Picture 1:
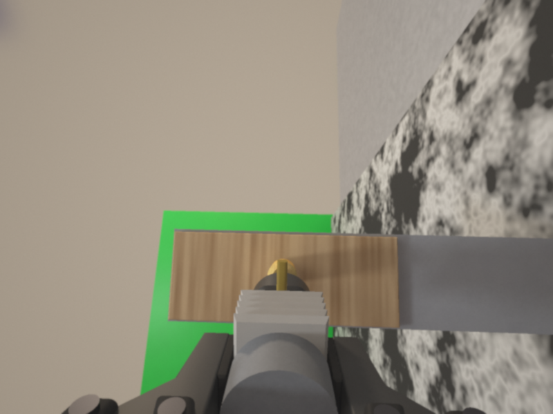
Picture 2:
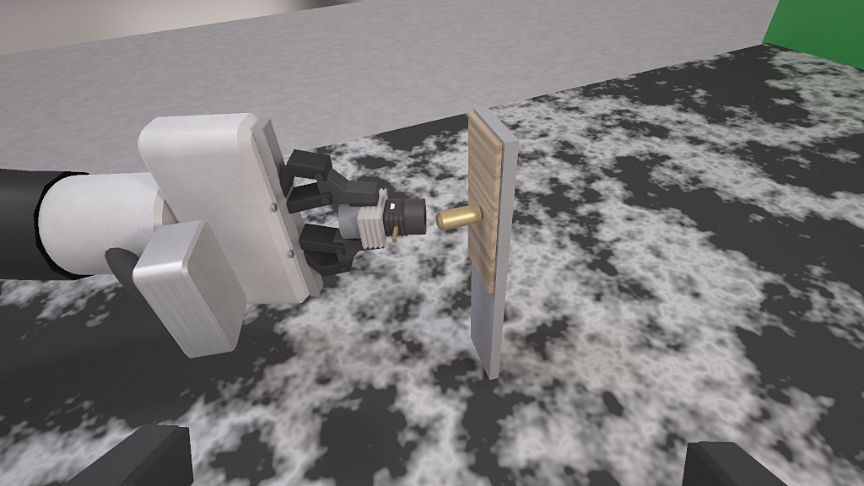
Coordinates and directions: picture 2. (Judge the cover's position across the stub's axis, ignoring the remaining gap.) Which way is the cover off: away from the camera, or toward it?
away
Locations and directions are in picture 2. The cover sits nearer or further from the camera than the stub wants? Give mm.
Further, 6 mm.
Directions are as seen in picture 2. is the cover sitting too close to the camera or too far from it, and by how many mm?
too far from the camera, 6 mm
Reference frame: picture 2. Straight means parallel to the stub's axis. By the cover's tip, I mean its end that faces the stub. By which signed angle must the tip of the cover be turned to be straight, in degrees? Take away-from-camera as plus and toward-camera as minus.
+15°
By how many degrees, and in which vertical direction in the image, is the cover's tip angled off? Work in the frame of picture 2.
10° down
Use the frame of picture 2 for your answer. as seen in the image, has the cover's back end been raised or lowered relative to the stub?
it's been raised.
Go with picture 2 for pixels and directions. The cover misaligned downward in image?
No
